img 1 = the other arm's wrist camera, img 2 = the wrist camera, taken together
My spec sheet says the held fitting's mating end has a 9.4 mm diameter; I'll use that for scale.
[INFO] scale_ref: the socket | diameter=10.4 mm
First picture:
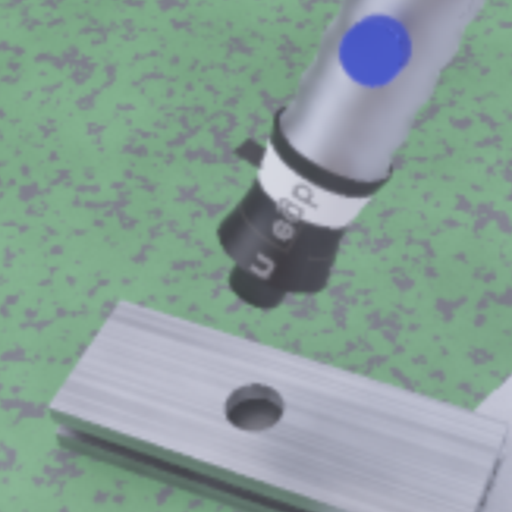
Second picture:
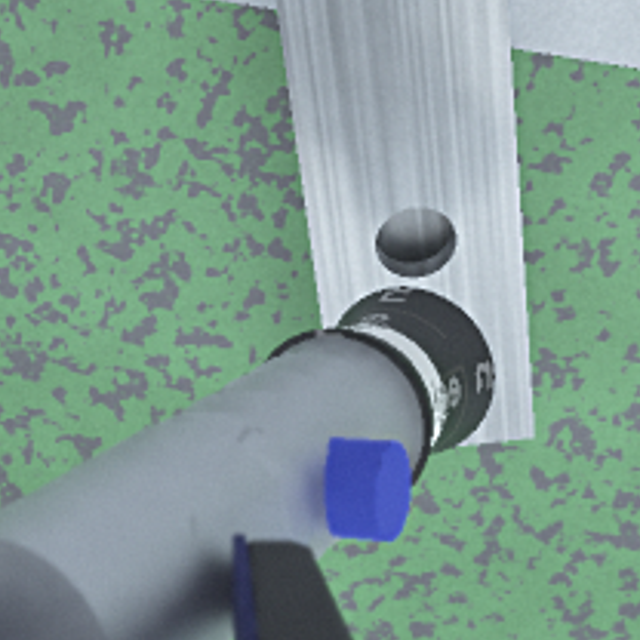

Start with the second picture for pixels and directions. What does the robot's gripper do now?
Tilt the held fitting's back end 21° right and 22° away from the camera, pivoting on its leading end. Move the held fitting 0.9 mm right and 1.2 mm away from the camera. Then push it straight in.
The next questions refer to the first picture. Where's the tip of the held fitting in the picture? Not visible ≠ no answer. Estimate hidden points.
[254, 290]
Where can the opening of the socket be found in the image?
[254, 407]
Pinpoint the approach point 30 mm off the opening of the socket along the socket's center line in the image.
[244, 290]
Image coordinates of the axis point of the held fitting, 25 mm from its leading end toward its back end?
[324, 161]
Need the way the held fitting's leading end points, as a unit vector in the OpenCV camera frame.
[-0.42, 0.74, 0.52]
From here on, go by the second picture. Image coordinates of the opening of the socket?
[415, 243]
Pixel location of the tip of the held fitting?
[430, 356]
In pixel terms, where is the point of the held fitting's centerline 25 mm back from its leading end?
[348, 414]
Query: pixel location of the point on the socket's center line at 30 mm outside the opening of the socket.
[440, 366]
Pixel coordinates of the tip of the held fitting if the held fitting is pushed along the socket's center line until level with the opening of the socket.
[407, 236]
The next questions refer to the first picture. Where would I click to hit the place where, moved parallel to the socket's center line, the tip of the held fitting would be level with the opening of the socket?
[262, 405]
